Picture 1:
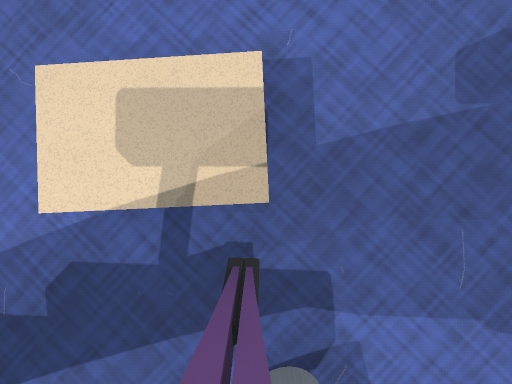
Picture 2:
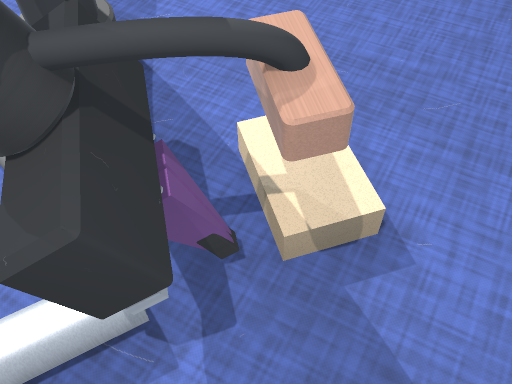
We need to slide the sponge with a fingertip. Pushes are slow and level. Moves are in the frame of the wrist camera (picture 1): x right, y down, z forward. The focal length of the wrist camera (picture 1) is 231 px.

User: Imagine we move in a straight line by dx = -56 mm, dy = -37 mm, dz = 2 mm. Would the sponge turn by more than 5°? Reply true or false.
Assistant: true

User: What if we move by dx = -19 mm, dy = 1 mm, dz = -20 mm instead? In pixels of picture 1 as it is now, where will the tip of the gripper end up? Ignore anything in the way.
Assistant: [193, 285]
